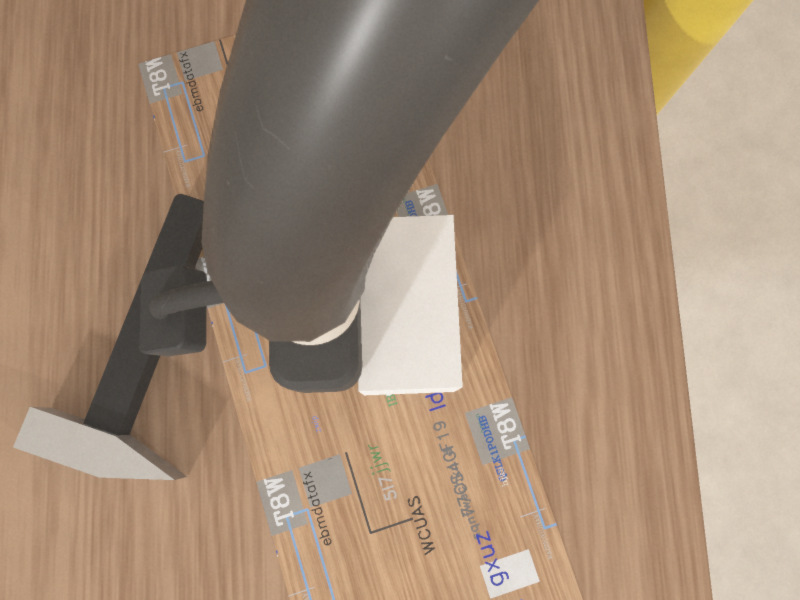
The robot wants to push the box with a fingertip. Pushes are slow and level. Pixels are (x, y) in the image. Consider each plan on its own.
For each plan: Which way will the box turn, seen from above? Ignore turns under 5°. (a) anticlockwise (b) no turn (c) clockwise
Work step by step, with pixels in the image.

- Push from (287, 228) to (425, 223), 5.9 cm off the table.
Center of mass: (406, 309)
Looking along the push, its line passes 6.0 cm left of the center of mass.
Pushing on the left turns it clockwise.
Answer: c

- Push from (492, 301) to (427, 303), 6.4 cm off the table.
Center of mass: (406, 309)
The line of the push goes through the center of mass.
That leaves almost no lever to turn it.
Answer: b

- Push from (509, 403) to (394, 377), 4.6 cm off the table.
Center of mass: (406, 309)
Looking along the push, its line passes 5.2 cm left of the center of mass.
Pushing on the left turns it clockwise.
Answer: c

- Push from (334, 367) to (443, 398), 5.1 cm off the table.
Center of mass: (406, 309)
Looking along the push, its line passes 5.7 cm right of the center of mass.
Pushing on the right turns it counterclockwise.
Answer: a

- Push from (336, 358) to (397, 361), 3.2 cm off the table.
Center of mass: (406, 309)
Looking along the push, its line passes 3.9 cm right of the center of mass.
Pushing on the right turns it counterclockwise.
Answer: a
